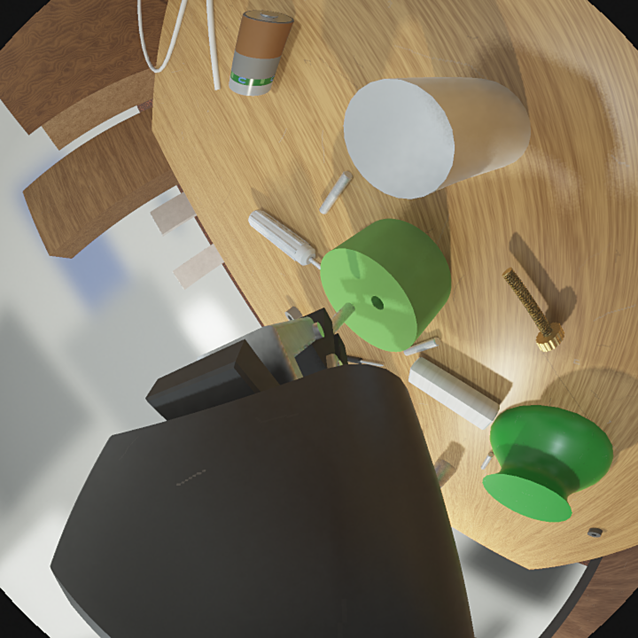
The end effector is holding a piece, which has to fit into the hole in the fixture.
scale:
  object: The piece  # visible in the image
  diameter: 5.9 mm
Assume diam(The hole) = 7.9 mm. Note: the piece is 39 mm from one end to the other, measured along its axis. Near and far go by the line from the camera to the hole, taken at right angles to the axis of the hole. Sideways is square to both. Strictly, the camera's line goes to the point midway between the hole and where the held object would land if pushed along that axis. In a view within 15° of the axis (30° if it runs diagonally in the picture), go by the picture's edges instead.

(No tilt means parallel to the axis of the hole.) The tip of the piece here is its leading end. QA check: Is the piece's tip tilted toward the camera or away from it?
The tip is tilted 9° away from the camera.
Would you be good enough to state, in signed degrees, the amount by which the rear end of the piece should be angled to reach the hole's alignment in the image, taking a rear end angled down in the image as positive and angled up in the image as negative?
-5°
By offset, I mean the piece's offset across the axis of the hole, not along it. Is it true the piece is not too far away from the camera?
No
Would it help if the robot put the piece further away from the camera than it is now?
No
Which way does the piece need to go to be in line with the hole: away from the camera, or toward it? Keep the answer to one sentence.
It needs to go toward the camera.
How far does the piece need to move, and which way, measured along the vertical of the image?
7 mm toward the bottom
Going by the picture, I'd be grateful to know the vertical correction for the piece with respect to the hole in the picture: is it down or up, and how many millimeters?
Down, 7 mm
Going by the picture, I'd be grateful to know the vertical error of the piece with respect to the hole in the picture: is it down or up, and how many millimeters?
Up, 7 mm
